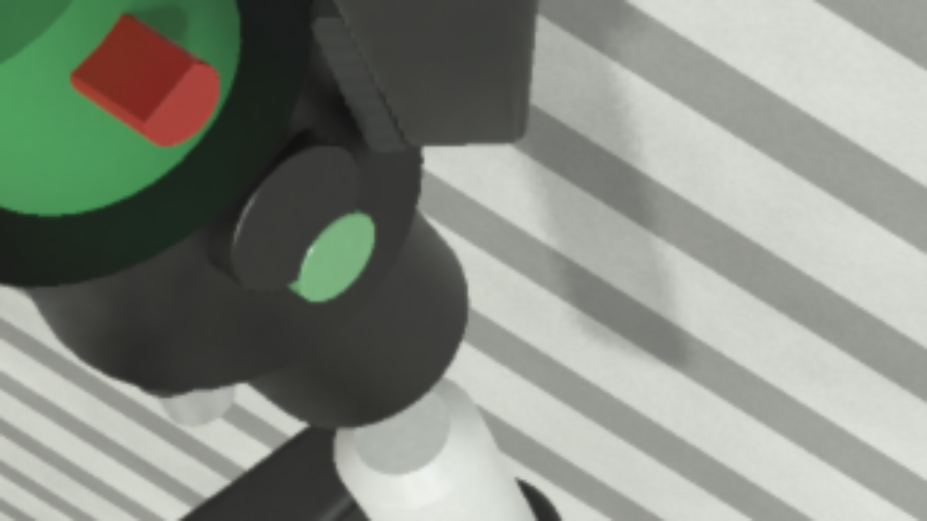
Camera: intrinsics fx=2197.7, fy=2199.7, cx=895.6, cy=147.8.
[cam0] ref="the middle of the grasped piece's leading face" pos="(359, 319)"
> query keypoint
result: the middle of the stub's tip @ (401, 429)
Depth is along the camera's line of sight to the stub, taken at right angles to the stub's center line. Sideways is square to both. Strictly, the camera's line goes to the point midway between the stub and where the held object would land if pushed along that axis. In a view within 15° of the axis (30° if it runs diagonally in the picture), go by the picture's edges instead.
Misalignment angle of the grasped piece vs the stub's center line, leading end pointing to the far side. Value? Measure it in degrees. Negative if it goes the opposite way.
1

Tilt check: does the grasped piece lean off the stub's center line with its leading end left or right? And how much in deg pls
8° right

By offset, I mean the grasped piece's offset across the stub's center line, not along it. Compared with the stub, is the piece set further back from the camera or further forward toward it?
Further back

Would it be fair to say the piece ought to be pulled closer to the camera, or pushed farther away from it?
pulled
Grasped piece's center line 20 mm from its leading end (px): (237, 206)
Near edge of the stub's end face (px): (424, 467)
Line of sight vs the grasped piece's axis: 30°
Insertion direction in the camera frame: [0.05, 0.51, 0.86]
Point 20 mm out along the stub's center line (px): (327, 309)
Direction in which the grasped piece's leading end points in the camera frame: [0.15, 0.42, 0.90]
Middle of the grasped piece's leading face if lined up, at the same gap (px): (356, 355)
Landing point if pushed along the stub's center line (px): (404, 395)
